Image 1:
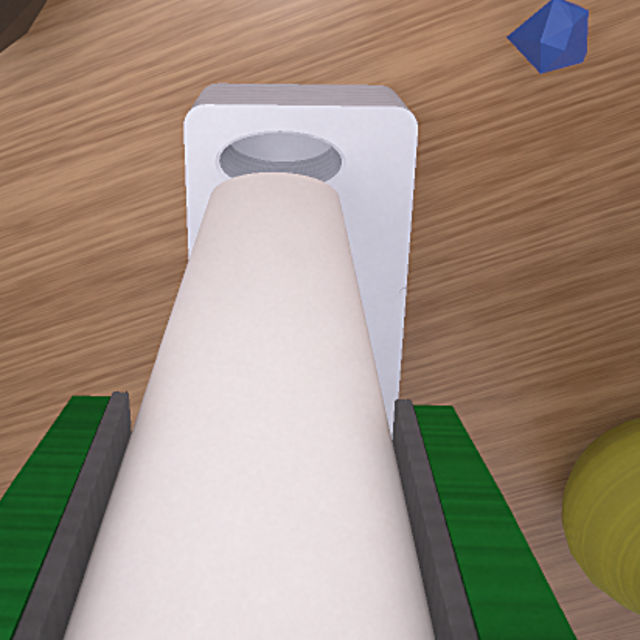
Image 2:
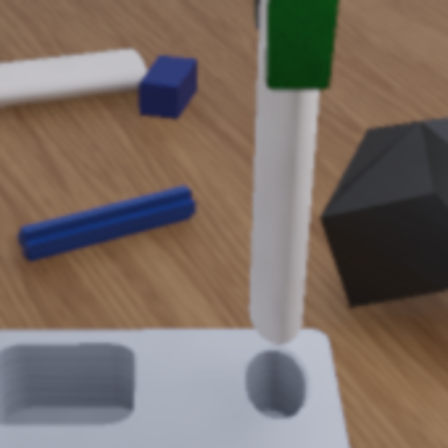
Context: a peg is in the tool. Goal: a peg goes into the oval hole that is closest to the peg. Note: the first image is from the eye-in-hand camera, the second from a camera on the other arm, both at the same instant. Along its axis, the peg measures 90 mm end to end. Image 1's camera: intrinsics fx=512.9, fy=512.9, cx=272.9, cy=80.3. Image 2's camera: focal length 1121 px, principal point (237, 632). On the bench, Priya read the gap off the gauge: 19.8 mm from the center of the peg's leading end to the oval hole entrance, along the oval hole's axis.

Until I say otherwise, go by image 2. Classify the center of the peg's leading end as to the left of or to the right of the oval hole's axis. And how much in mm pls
left, 1 mm
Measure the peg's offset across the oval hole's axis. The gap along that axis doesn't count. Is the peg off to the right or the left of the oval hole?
It's off to the left.
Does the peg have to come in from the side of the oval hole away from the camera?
Yes
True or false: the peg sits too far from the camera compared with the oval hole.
True
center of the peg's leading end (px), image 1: (274, 198)
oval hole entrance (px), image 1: (280, 163)
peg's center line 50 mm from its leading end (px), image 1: (265, 358)
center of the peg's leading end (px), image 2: (275, 312)
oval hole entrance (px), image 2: (275, 380)
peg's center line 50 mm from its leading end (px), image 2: (286, 114)
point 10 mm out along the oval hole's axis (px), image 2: (277, 348)
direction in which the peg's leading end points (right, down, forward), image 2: [-0.02, 0.69, 0.72]
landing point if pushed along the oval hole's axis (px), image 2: (272, 378)
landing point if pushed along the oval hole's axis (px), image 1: (276, 165)
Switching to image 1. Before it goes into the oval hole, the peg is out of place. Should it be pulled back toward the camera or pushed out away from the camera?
Pulled back
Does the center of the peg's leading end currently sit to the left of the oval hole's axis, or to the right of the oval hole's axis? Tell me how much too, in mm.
left, 1 mm
